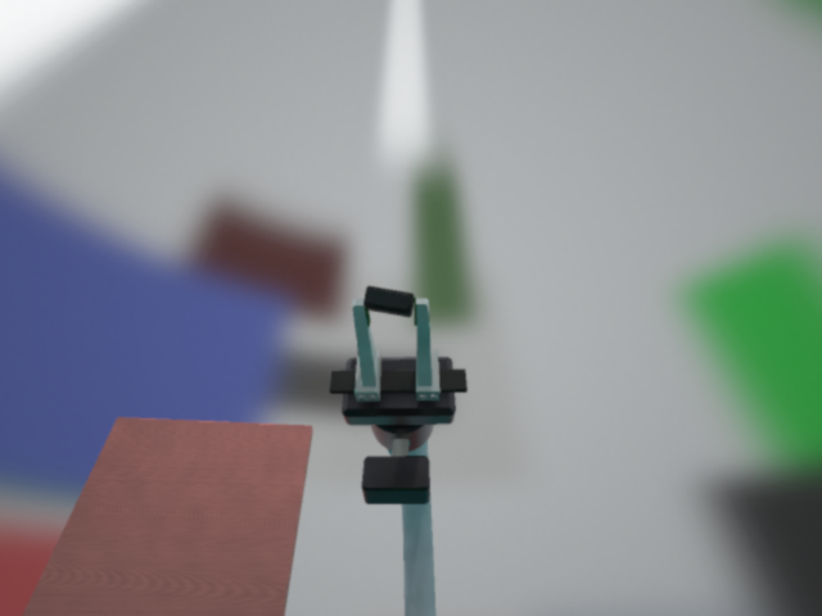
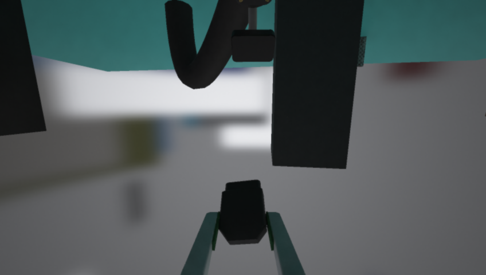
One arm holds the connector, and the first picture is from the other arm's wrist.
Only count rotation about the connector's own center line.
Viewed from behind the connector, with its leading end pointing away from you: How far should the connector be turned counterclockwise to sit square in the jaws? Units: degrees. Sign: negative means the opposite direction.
-11
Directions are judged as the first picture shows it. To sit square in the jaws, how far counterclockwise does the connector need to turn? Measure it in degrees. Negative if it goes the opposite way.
11
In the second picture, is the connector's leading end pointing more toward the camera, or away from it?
Away
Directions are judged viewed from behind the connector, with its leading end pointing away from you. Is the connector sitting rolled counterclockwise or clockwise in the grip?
Counterclockwise
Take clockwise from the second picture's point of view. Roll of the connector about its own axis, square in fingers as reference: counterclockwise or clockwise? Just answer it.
Counterclockwise
